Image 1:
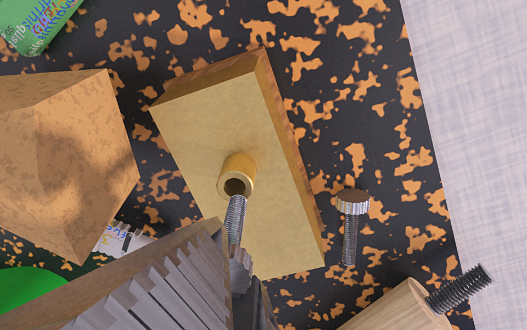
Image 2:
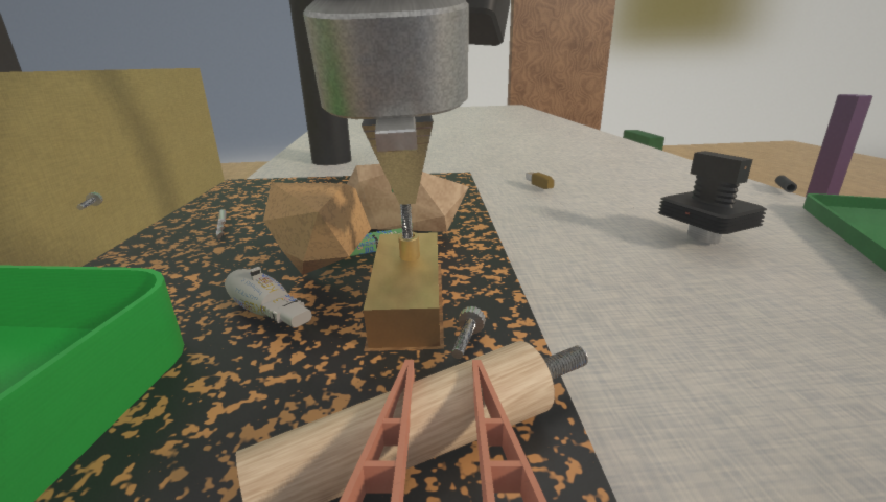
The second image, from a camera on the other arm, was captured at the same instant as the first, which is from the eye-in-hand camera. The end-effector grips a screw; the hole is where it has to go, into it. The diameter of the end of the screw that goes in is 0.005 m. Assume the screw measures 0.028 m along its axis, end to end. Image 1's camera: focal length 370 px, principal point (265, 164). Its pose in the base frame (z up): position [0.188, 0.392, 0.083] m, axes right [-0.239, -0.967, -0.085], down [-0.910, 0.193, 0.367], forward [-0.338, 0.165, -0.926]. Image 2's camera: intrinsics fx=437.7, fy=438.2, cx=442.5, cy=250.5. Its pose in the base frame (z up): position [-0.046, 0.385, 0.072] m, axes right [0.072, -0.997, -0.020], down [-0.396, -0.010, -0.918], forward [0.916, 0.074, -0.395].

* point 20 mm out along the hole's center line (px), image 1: (223, 234)
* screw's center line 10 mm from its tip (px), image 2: (406, 218)
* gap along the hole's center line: 1.2 mm
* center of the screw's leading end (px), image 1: (238, 201)
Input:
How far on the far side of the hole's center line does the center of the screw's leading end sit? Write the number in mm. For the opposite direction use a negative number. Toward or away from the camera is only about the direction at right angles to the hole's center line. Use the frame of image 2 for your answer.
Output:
-3.8
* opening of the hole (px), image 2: (408, 235)
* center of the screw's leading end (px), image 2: (407, 237)
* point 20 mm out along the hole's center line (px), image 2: (406, 197)
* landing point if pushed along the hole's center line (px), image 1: (238, 199)
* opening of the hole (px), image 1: (234, 187)
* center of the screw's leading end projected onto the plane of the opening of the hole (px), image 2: (407, 239)
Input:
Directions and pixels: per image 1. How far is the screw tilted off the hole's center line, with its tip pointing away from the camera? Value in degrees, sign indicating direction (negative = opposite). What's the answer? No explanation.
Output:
0
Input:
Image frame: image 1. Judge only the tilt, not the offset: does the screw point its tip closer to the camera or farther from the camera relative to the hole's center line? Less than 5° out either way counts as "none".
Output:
none
